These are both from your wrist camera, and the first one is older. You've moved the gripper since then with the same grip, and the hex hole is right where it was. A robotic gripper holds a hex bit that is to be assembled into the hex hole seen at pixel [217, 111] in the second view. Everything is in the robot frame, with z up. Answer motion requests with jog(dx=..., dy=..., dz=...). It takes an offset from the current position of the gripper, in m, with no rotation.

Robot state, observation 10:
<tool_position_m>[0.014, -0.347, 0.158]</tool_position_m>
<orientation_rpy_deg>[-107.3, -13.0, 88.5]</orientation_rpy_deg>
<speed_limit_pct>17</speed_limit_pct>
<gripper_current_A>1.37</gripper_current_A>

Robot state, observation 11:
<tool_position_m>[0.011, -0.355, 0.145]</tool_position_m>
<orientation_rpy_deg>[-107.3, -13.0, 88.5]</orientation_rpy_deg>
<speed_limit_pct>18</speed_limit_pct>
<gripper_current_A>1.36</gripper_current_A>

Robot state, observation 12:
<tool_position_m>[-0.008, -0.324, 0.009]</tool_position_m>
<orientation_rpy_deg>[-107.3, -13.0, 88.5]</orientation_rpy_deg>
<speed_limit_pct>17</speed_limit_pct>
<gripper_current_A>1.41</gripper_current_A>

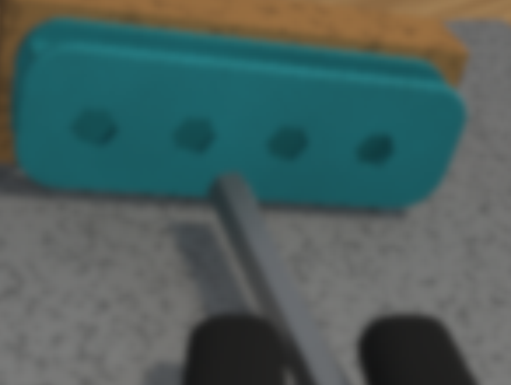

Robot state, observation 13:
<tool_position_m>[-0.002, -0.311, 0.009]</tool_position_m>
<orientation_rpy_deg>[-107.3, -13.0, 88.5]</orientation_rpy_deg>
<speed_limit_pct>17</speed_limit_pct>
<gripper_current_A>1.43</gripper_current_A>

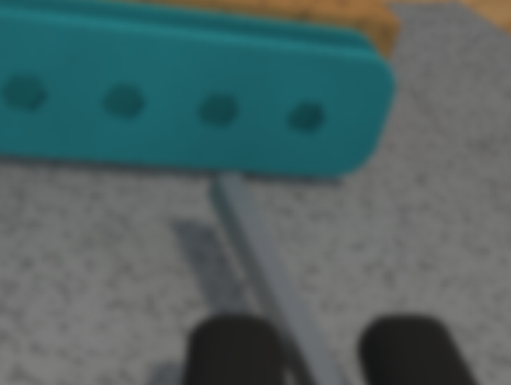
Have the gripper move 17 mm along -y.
jog(dx=0.000, dy=-0.017, dz=0.000)
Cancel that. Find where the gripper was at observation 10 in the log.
[0.014, -0.347, 0.158]
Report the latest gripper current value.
1.43 A
